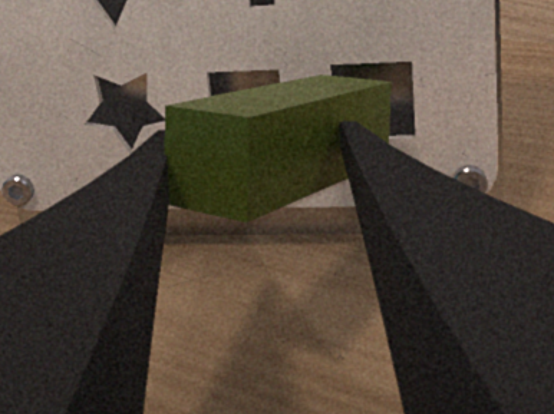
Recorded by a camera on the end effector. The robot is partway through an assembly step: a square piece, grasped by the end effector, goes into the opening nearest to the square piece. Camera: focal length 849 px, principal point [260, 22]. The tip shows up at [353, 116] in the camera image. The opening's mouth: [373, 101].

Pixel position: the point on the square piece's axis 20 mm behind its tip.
[298, 133]
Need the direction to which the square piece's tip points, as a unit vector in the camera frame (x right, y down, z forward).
[0.54, -0.04, 0.84]
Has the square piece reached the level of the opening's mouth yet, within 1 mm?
No
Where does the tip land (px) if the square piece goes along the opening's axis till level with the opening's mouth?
[355, 99]
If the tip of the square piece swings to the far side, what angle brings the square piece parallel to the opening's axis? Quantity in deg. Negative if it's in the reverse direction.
-8.4
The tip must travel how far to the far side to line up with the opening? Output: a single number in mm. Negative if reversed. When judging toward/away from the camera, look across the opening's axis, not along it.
0
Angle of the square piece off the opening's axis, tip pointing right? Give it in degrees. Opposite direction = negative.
25.1
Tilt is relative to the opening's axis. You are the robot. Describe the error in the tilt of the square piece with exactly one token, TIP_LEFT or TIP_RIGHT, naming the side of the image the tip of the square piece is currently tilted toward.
TIP_RIGHT
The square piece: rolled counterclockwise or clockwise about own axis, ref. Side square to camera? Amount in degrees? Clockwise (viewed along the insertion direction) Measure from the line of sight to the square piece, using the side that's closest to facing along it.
21.9° clockwise
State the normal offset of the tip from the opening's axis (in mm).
3
